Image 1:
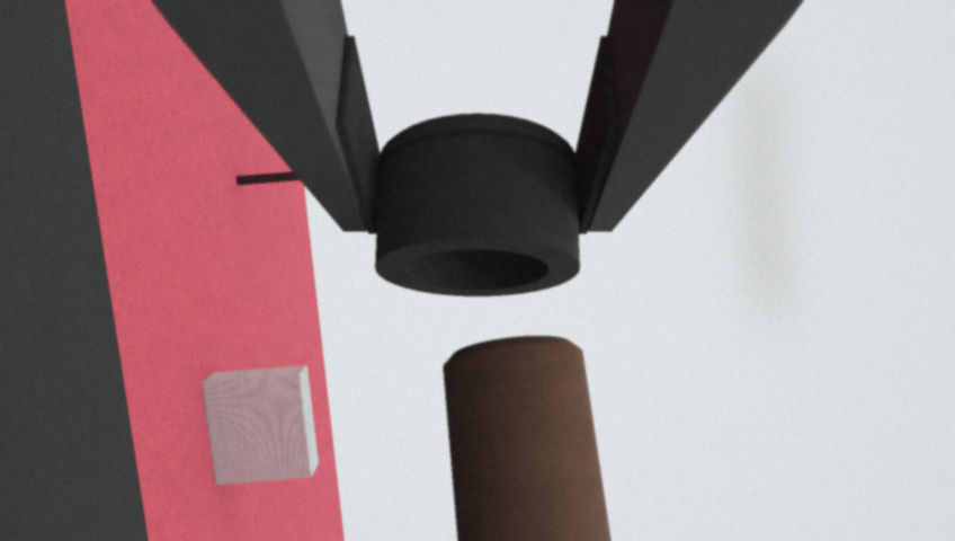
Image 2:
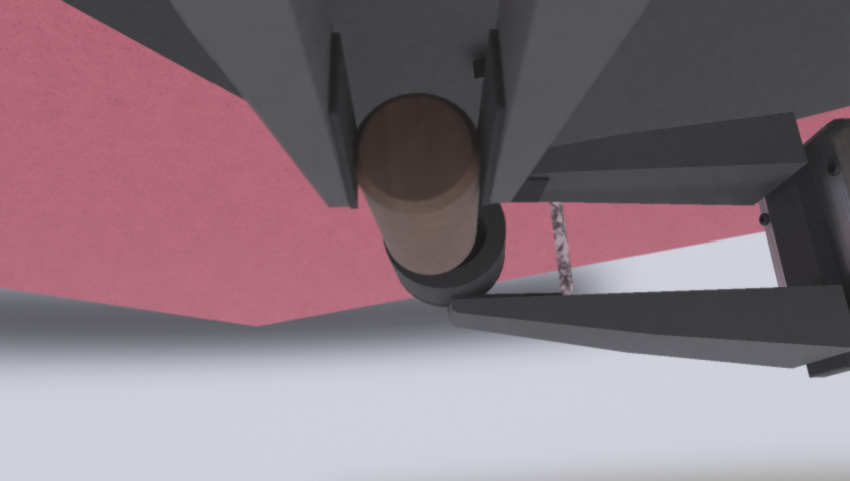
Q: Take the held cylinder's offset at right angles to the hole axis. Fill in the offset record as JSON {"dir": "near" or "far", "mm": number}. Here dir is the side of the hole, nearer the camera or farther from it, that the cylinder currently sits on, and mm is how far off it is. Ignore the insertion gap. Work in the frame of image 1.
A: {"dir": "far", "mm": 3}
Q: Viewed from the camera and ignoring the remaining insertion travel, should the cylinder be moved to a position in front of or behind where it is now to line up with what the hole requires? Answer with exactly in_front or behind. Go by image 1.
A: in_front
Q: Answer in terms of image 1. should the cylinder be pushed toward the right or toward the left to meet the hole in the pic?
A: toward the left
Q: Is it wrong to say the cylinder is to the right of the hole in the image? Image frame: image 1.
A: No
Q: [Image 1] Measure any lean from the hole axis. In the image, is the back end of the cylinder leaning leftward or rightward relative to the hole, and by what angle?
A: Rightward, 6°
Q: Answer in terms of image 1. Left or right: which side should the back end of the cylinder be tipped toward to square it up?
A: Left
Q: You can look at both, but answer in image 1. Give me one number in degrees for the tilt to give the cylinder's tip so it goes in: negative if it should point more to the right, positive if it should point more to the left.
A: -6°
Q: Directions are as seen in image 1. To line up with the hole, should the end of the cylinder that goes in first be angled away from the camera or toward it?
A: toward
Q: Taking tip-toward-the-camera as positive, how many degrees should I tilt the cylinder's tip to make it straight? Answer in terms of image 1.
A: 2 degrees
